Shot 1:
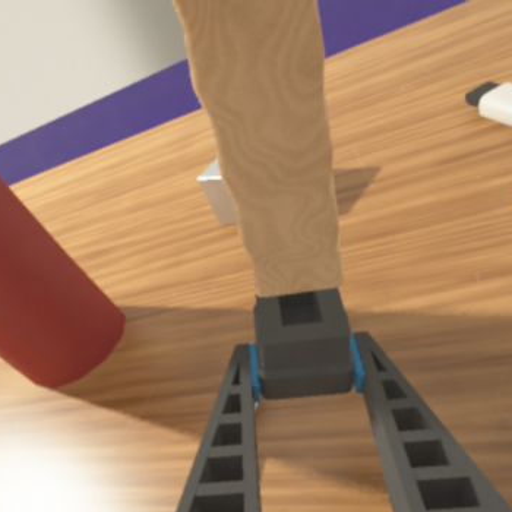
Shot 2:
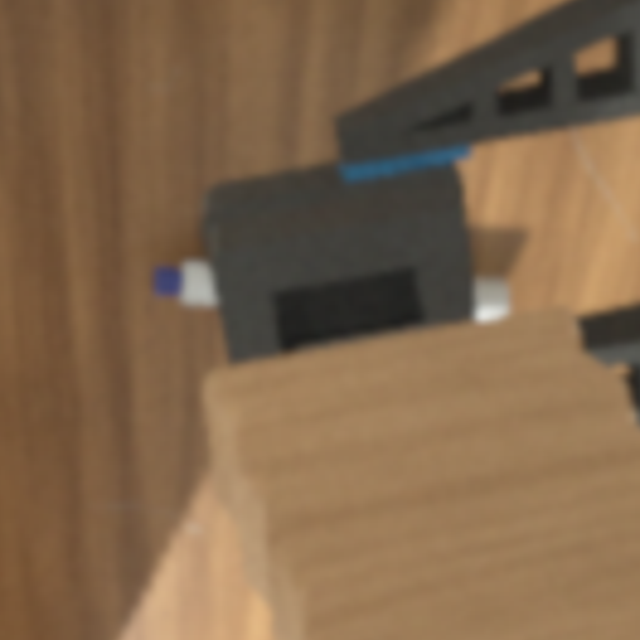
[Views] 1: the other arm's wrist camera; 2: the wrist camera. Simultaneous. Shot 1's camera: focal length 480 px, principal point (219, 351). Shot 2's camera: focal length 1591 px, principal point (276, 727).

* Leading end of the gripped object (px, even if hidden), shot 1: (300, 252)
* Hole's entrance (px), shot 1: (298, 302)
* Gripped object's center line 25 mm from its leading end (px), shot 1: (286, 173)
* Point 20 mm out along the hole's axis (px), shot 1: (296, 244)
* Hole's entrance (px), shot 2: (349, 318)
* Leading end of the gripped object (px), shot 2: (371, 369)
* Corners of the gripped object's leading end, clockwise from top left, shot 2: (298, 347), (440, 321), (440, 390), (303, 416)
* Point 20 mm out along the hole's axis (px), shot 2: (359, 383)
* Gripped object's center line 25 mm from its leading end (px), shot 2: (429, 478)
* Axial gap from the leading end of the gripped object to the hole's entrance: 18.4 mm
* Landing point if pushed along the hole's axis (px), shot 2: (360, 310)
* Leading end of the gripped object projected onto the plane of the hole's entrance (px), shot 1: (302, 305)
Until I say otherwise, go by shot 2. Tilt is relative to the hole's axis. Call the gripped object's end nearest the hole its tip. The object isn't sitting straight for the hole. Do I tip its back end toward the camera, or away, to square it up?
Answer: Toward
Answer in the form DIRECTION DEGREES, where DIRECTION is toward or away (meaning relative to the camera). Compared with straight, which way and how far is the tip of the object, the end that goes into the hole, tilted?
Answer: toward 7
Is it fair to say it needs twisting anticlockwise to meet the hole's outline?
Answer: Yes
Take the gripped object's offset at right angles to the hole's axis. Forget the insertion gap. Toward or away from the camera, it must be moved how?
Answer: Away from the camera
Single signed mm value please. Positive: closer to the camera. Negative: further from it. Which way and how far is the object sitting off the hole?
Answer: 0.8
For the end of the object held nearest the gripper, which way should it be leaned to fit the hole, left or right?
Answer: left
